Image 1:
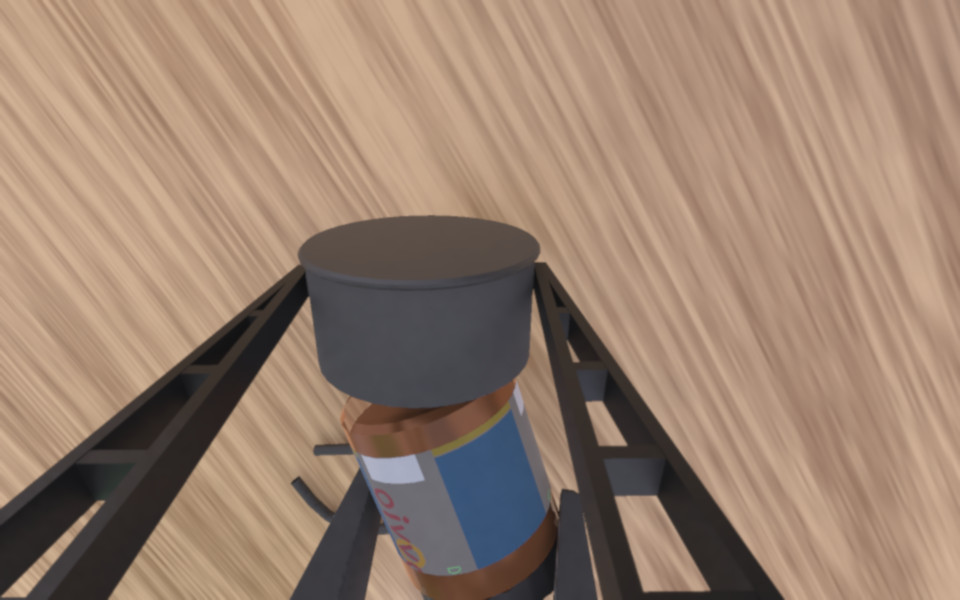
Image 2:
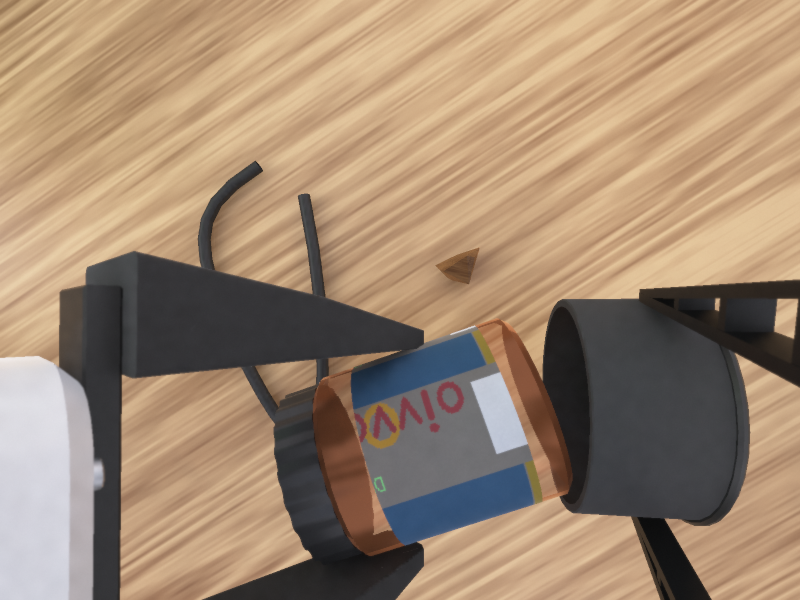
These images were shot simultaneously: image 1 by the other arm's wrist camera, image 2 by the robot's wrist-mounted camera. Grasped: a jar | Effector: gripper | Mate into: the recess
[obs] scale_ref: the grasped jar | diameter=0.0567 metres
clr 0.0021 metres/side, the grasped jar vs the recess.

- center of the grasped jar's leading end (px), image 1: (423, 377)
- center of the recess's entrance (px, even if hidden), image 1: (426, 347)
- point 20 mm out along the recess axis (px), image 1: (428, 400)
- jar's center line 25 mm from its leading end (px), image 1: (447, 442)
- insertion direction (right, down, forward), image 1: [0.01, -0.92, -0.38]
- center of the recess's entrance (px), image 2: (561, 401)
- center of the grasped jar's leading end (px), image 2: (533, 400)
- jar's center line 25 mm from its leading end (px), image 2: (458, 424)
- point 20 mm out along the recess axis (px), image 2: (498, 399)
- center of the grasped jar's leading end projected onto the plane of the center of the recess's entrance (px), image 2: (563, 400)
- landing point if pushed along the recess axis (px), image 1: (421, 351)

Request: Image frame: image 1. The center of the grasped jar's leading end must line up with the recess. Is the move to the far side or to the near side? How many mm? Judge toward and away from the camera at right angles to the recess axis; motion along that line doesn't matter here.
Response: 2.5 mm to the far side

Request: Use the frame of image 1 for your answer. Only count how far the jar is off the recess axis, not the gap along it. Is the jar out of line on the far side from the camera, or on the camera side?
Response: On the camera side, 2.5 mm.

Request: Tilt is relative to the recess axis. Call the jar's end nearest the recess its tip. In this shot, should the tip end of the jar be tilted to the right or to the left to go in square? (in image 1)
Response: It should be tilted to the right.

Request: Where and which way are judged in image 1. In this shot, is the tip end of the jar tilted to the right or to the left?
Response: It's tilted to the left.

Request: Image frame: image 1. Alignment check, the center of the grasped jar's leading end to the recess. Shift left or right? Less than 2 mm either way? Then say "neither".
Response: neither

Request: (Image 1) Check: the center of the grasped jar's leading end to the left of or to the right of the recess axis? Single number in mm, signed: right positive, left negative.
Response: -1.5

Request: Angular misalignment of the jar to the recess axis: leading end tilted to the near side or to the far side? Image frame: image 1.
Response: far side

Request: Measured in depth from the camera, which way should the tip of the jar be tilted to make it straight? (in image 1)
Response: Toward the camera
